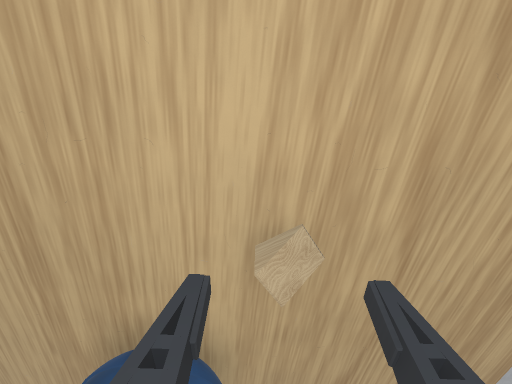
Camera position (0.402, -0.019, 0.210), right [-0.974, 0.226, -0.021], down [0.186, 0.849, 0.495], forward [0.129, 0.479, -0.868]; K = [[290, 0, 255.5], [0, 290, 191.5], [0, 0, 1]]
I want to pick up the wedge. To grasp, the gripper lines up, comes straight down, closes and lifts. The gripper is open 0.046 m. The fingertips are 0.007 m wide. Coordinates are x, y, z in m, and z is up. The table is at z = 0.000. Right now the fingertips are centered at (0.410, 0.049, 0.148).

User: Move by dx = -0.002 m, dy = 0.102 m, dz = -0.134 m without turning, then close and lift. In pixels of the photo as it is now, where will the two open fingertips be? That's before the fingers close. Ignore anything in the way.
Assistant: (272, 245) and (325, 247)

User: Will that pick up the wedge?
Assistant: No.
